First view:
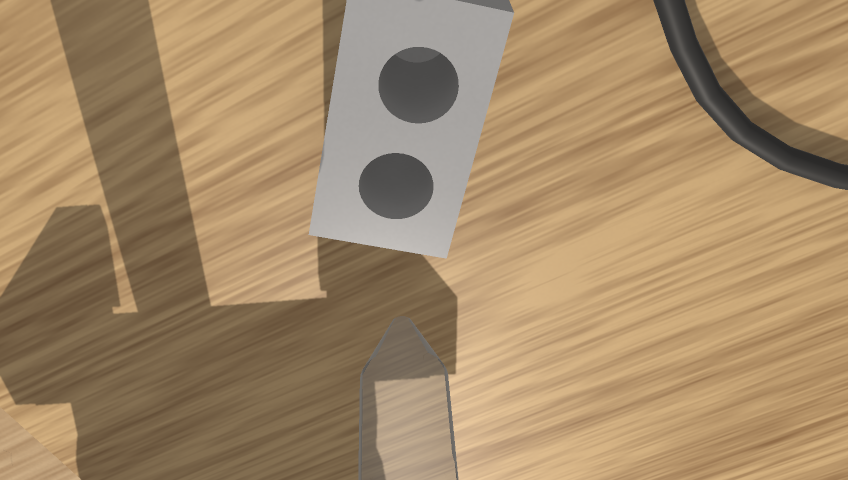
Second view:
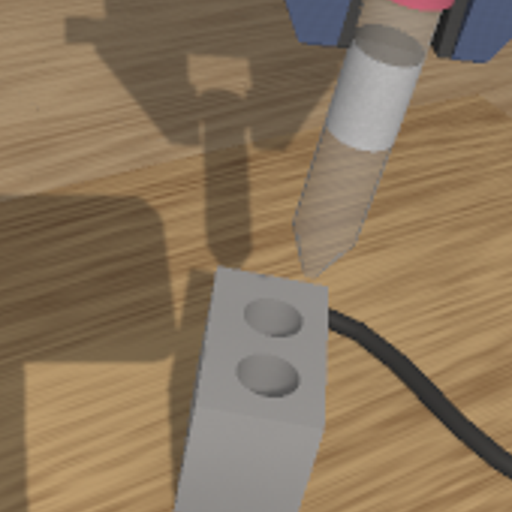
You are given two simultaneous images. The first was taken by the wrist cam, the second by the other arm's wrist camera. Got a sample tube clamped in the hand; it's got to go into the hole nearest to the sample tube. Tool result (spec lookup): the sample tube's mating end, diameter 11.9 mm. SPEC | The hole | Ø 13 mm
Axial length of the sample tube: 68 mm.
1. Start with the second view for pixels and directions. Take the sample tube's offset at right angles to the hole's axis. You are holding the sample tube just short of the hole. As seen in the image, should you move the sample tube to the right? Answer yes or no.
No

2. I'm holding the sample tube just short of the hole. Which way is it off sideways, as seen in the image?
Right.

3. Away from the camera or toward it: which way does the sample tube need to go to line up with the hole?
away

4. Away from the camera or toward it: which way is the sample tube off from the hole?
toward

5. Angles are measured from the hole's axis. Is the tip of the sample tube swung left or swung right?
It's swung left.

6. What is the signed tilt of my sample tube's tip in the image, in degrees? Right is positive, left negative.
-4°

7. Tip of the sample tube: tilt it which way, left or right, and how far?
4° to the right

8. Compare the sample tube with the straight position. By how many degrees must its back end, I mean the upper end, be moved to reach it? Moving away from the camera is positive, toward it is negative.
+6°

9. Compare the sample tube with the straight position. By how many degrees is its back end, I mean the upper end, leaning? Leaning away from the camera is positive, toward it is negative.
-6°
